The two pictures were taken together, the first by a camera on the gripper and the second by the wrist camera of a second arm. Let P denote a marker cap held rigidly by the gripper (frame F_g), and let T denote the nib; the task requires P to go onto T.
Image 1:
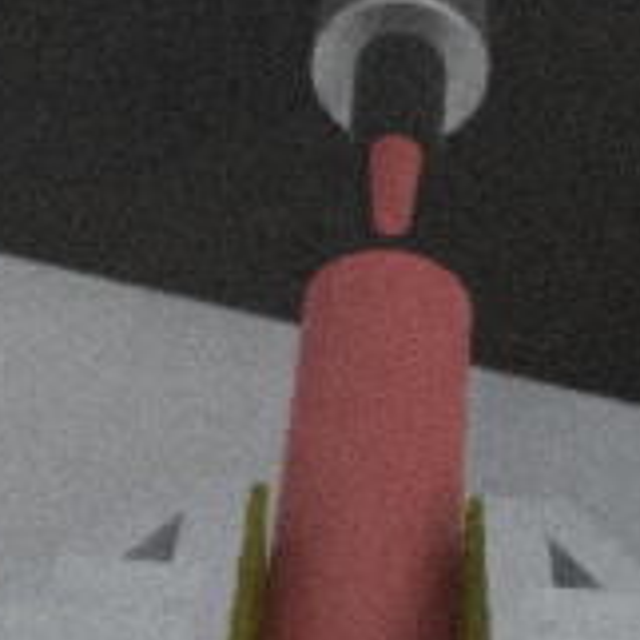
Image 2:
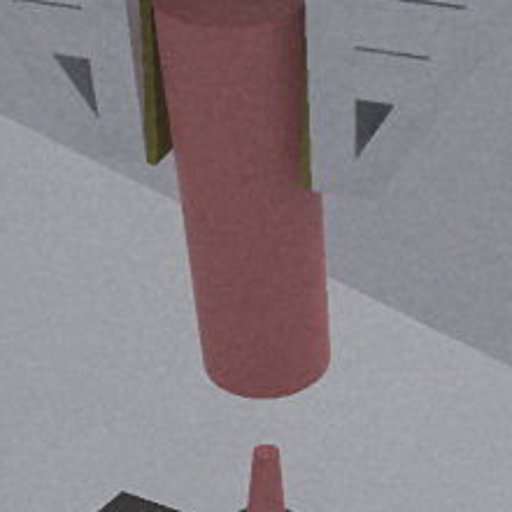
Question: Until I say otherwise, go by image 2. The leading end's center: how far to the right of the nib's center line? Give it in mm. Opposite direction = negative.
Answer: 0

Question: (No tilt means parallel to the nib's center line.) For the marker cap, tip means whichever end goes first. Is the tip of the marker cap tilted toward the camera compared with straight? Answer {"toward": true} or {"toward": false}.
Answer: {"toward": false}

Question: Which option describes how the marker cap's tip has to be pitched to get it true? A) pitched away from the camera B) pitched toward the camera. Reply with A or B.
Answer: B

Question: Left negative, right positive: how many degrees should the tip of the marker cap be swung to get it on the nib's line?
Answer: -5°

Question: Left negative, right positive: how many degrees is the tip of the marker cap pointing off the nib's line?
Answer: 5°

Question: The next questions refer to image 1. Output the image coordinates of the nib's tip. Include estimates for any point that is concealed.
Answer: (391, 221)

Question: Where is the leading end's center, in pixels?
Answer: (388, 304)

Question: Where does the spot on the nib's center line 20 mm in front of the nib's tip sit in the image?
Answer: (381, 409)

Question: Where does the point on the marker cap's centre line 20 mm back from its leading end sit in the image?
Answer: (365, 568)

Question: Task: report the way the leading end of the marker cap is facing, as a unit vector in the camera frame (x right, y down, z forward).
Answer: [0.07, -0.63, 0.78]

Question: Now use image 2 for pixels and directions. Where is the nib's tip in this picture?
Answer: (266, 451)

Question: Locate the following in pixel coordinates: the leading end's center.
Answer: (267, 359)

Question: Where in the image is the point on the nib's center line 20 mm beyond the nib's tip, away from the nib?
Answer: (267, 249)

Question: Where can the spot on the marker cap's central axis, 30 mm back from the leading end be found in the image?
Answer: (236, 36)

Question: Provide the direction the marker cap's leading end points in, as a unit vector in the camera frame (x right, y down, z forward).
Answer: [-0.01, 0.67, 0.74]

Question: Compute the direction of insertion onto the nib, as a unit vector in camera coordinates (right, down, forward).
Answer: [-0.07, 0.79, 0.61]

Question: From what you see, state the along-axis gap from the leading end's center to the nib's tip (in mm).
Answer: 10 mm

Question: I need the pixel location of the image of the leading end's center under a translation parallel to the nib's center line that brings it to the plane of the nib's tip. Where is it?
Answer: (266, 451)

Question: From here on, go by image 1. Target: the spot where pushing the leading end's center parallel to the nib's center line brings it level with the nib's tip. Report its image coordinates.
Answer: (392, 221)
